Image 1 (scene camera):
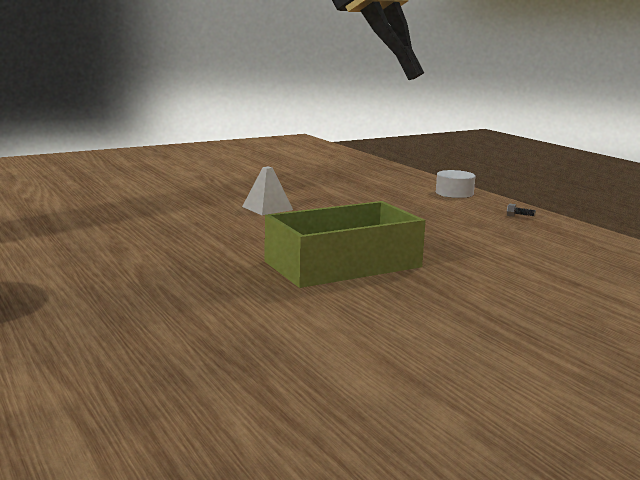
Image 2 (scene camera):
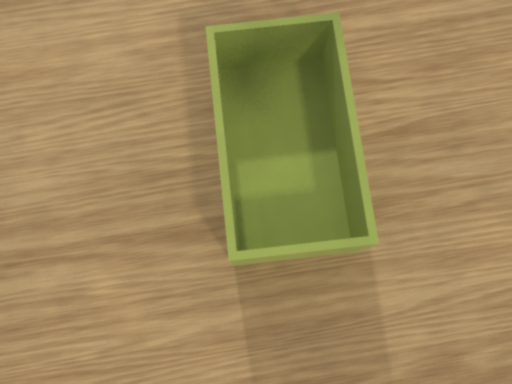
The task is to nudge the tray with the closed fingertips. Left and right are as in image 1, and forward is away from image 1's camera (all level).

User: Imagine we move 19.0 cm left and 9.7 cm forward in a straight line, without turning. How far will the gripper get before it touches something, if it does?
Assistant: All the way
